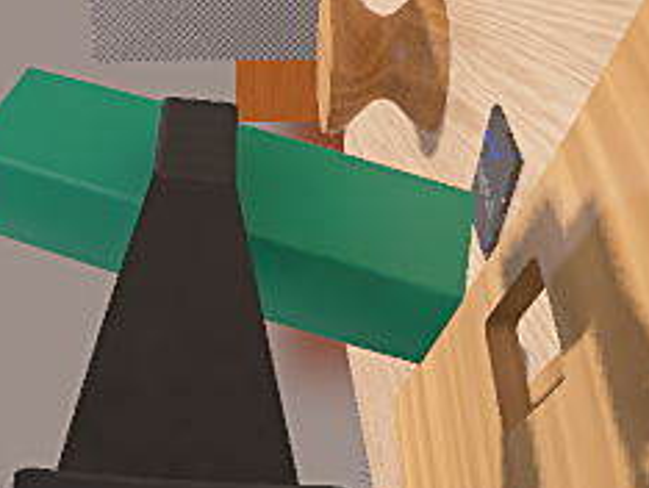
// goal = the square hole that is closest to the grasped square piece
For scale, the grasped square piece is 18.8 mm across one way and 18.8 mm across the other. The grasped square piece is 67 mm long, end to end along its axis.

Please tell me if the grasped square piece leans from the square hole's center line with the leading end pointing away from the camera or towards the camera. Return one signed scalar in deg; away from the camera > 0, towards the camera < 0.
-9
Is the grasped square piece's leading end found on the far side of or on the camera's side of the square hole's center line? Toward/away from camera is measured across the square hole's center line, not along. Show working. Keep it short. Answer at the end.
Leading end at [448, 280], square hole at [520, 347]
Gap along the axis ≈ 14.2 mm
Pushed straight in, it lands at [536, 285]
Its miss has a component of 12.1 px towards the camera
Scale that way ≈ 3.12 px/mm
Offset = 12.1 / 3.12 = 3.9 mm
So: camera's side
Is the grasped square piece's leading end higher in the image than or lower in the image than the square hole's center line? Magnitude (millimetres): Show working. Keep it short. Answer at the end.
Leading end at [448, 280], square hole at [520, 347]
Gap along the axis ≈ 14.2 mm
Pushed straight in, it lands at [536, 285]
Its miss has a component of 62.4 px up in the image
Scale that way ≈ 6.72 px/mm
Offset = 62.4 / 6.72 = 9.3 mm
So: higher, 9.3 mm
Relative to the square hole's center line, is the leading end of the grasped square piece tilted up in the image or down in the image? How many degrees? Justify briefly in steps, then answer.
Leading end at [448, 280]
50 mm back along its center line: [109, 180]
If it were straight, that would be at [82, 251]
The difference has a component of 79.5 px up in the image
At about 7.26 px/mm, that's 79.5 / 7.26 = 11.0 mm
Its rear end leans asin(11.0 / 50) = 13° that way, so its leading end points down in the image
So: down, 13°
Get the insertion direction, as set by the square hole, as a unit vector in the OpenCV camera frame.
[0.99, 0.08, 0.13]
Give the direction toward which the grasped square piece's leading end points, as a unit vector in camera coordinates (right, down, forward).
[0.96, 0.28, -0.05]
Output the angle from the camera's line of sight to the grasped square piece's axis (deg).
79°
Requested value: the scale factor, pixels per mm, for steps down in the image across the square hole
6.6
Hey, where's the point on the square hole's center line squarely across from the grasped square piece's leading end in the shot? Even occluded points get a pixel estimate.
[434, 344]
